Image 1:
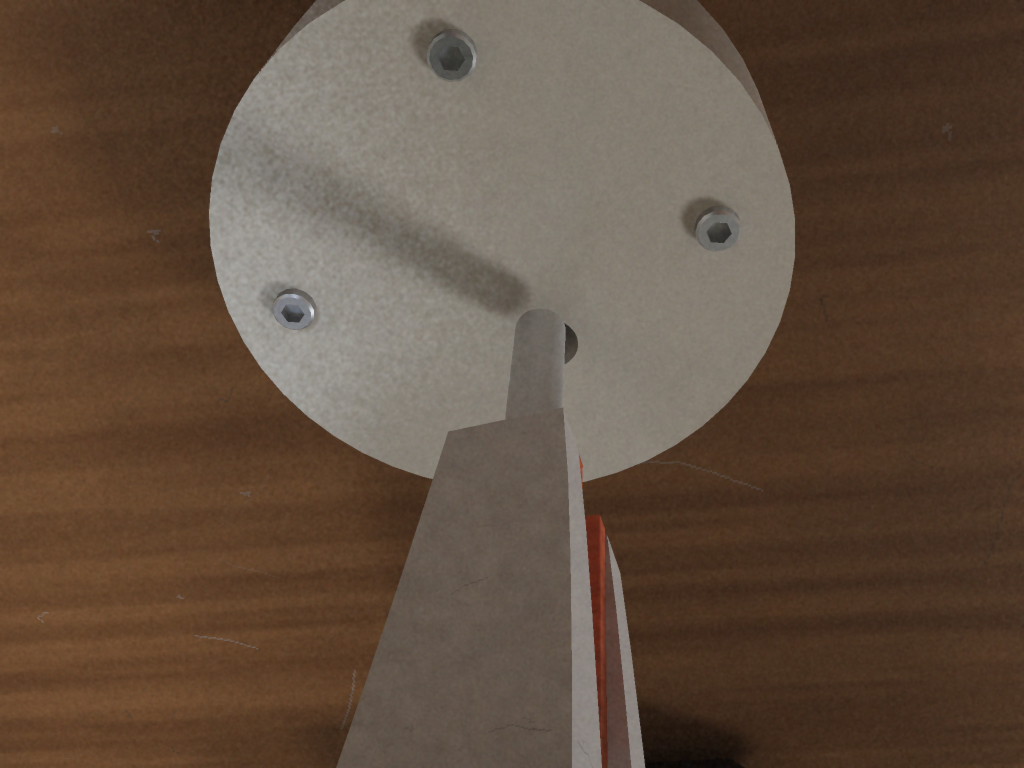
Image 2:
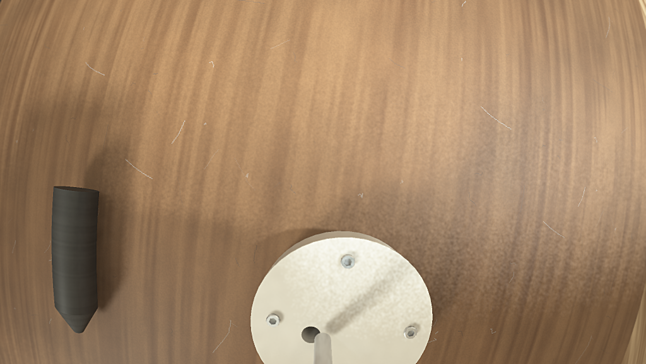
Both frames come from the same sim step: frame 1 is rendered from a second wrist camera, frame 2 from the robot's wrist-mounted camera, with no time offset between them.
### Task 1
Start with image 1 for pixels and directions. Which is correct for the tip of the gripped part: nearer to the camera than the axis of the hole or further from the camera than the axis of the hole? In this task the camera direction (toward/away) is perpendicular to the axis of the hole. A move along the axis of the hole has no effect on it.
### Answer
nearer
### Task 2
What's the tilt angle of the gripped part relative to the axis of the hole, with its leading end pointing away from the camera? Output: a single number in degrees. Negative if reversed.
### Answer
0.0
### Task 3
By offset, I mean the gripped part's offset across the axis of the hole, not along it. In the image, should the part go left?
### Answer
No
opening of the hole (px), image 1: (549, 344)
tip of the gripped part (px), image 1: (540, 330)
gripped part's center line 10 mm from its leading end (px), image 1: (536, 383)
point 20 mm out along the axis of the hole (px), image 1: (541, 456)
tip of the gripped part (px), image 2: (322, 339)
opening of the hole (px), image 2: (311, 334)
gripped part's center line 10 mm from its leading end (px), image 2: (322, 354)
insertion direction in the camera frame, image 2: [0.00, 0.03, 1.00]
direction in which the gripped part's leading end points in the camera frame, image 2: [0.00, 0.03, 1.00]
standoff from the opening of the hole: 3.3 mm
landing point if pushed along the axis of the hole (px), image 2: (322, 335)
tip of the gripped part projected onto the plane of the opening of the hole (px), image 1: (541, 314)
